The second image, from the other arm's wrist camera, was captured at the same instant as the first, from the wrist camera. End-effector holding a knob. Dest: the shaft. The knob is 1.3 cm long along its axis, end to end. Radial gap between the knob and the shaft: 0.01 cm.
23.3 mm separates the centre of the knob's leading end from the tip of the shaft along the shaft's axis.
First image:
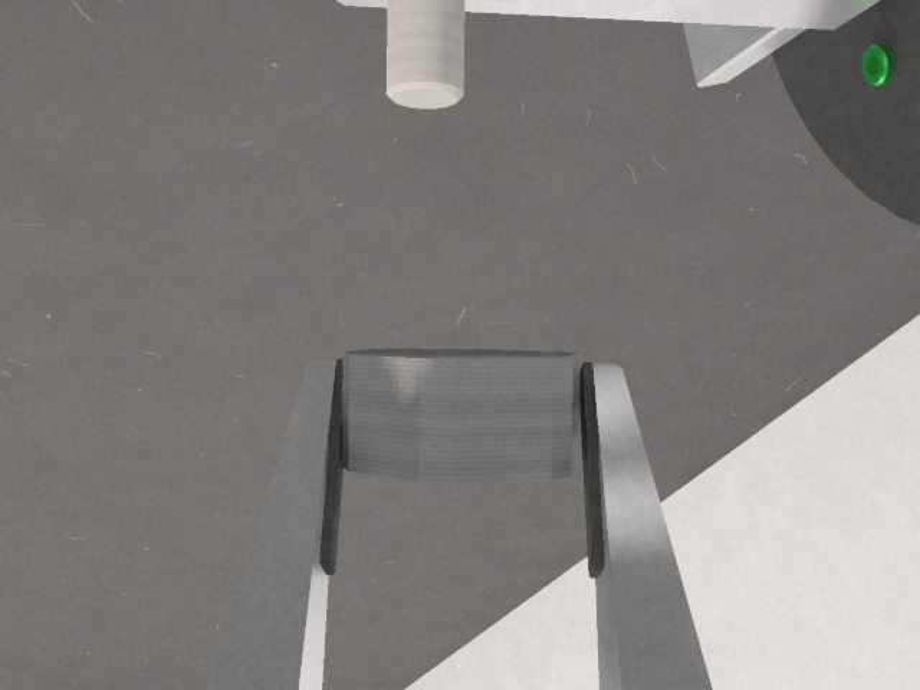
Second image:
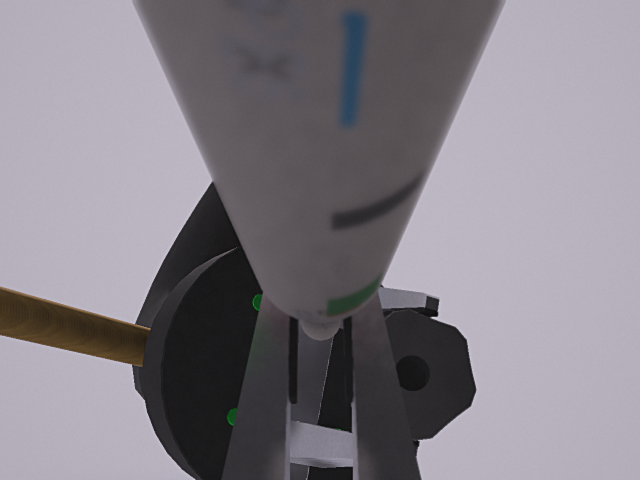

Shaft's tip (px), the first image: (424, 99)
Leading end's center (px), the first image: (464, 352)
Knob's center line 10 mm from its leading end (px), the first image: (463, 438)
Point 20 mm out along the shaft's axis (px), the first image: (422, 308)
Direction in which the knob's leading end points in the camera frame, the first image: [0.01, -1.00, -0.02]
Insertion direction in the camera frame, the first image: [0.01, -1.00, 0.04]
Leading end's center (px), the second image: (412, 373)
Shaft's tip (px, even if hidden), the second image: (320, 320)
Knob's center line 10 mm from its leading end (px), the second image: (409, 376)
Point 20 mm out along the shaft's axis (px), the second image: (320, 334)
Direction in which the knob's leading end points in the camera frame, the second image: [-0.06, -0.27, -0.96]
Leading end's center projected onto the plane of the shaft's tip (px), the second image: (428, 364)
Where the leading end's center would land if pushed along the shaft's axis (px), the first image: (467, 152)
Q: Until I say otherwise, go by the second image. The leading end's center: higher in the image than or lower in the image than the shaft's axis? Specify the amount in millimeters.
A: Lower, 8 mm
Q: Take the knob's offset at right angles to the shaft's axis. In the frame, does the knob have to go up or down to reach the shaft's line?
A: It has to go up in the frame.
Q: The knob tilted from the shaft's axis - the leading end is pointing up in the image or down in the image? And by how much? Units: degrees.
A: Up, 1°
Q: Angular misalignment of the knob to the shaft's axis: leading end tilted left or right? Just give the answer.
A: Left
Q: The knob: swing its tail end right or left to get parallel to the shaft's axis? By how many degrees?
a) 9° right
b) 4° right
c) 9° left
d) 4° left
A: d
